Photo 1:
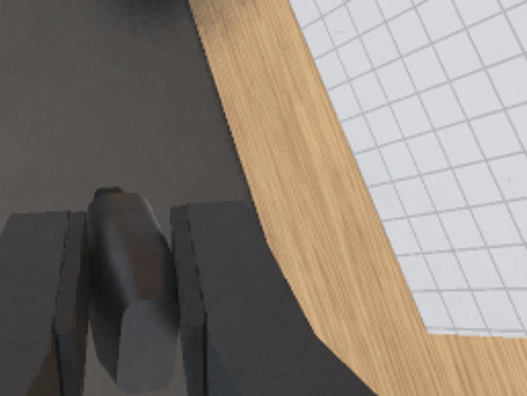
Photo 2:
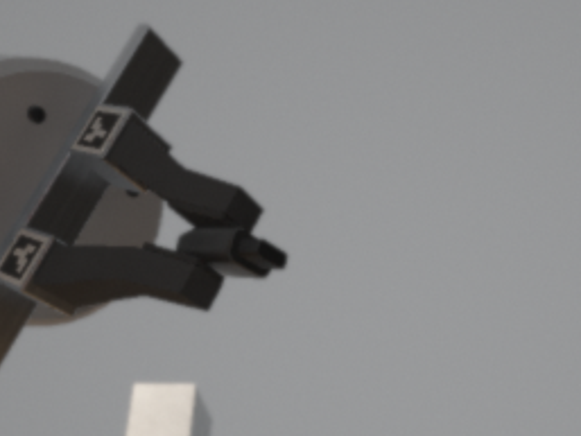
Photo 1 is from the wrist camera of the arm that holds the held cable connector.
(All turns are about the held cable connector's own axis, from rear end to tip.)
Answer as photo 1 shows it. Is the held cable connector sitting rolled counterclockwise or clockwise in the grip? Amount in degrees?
clockwise, 8°
